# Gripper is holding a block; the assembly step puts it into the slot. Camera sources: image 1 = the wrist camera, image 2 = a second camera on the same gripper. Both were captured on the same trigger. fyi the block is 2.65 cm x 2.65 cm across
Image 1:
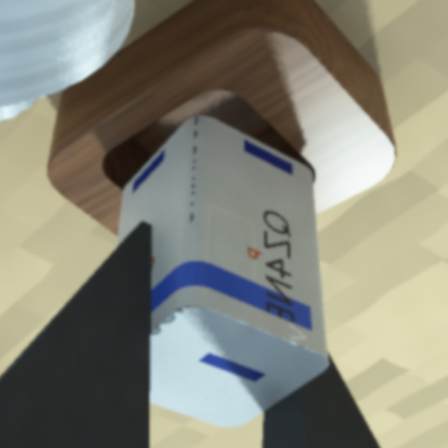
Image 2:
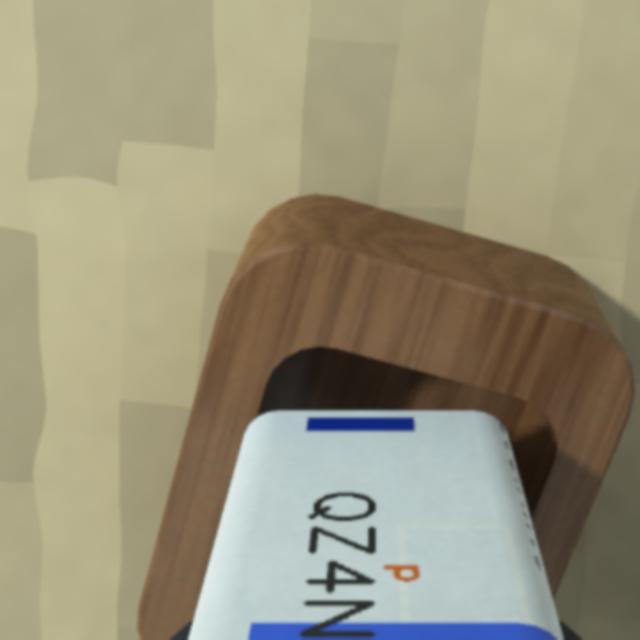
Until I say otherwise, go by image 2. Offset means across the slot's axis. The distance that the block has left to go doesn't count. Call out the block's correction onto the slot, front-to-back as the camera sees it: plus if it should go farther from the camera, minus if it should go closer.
-0.8 mm
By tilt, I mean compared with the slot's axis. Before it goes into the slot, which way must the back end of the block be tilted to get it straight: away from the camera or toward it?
The back end must be tilted 2° away from the camera.
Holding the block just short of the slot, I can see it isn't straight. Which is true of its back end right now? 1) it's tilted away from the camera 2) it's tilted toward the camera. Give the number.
2
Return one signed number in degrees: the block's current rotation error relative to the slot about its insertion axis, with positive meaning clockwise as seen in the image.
-17
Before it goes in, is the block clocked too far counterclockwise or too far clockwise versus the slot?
counterclockwise
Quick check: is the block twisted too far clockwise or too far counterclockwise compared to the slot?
counterclockwise
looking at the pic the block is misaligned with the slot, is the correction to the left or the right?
to the right
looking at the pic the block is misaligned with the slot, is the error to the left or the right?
to the left
